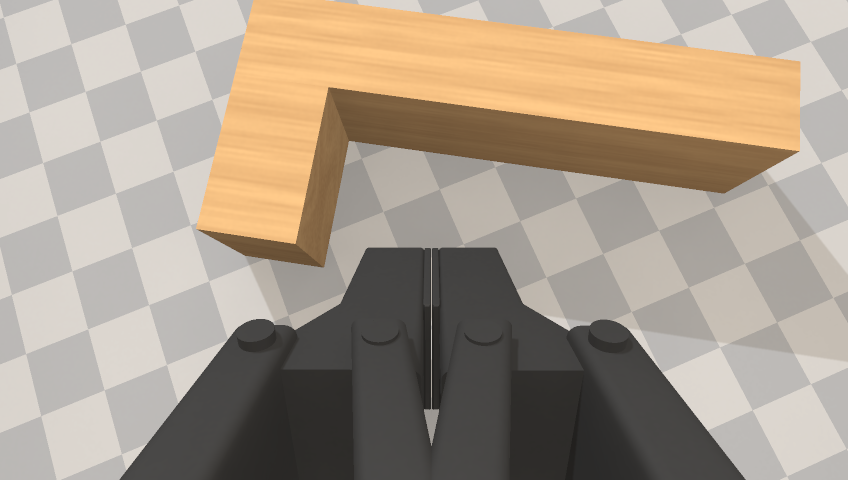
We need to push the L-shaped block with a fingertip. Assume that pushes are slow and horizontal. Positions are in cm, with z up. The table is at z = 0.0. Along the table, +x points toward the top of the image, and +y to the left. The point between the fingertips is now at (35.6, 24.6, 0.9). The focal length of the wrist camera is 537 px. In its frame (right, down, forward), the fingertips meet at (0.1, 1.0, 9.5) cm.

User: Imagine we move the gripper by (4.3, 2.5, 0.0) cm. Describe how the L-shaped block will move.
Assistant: It slides, and turns clockwise by about 35° (seen from above).

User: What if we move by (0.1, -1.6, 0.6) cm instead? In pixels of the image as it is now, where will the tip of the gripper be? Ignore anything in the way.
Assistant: (530, 284)
